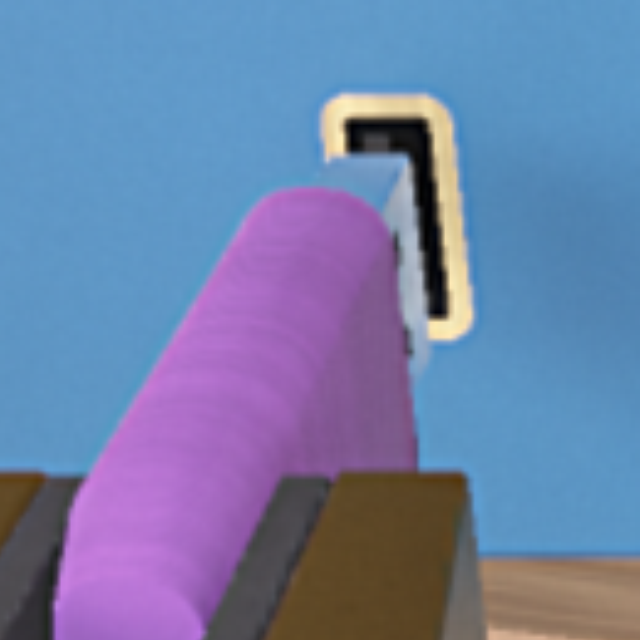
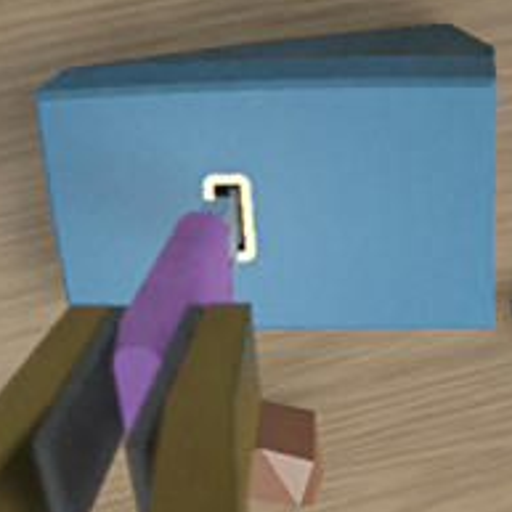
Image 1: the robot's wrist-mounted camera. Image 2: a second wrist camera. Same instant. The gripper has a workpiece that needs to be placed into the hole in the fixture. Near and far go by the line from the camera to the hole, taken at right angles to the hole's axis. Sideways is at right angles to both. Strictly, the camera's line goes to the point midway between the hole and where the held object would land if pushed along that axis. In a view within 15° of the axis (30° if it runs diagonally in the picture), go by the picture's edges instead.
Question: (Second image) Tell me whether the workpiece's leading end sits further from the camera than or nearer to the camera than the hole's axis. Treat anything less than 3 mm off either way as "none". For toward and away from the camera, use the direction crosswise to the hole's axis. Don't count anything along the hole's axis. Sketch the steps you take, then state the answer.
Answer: The second image: tip at (222, 232), hole at (229, 218)
The first image: tip at (380, 256), hole at (398, 220)
Let g be the gap along the axis, d the offset away from the second image's camera, and s the offset to the right in the second image
s ≈ 0.0 mm
In the second image it looks 2.6 mm out along the axis: 0.43 g + 0.9 d = 2.6
In the first image it looks 2.2 mm out along the axis: 0.43 g - 0.9 d + 0.01 s = 2.2
Solving: g = 5.6 mm, d = 0.2 mm
=> none
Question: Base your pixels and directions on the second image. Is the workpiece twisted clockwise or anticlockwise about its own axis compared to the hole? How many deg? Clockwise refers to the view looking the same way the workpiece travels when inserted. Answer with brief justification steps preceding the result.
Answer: Across its tip, its midline runs from (208, 233) to (236, 232)
Matched to the hole, that would run from (208, 233) to (236, 232)
So it's rolled about 0°
=> 0°
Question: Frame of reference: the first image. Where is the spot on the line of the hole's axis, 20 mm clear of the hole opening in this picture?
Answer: (323, 370)
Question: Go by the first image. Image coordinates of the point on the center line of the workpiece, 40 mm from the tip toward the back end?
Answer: (201, 620)
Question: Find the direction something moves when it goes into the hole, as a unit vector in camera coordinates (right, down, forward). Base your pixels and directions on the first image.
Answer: [0.00, -0.50, 0.86]
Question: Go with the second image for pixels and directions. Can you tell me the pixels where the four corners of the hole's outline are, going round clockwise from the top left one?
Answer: (211, 183), (241, 182), (247, 252), (218, 253)
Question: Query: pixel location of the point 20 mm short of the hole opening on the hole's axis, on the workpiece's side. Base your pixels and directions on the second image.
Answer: (204, 271)
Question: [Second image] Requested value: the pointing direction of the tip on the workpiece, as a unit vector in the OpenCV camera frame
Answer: [0.00, -0.50, 0.86]
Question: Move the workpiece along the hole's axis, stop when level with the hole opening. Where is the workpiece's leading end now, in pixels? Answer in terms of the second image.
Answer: (229, 219)
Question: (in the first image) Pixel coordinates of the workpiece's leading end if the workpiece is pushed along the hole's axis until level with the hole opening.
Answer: (399, 217)
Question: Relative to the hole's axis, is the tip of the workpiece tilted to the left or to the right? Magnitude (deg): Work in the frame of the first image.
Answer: 0°
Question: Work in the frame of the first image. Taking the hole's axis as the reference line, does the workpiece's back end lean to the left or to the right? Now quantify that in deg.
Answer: 0°
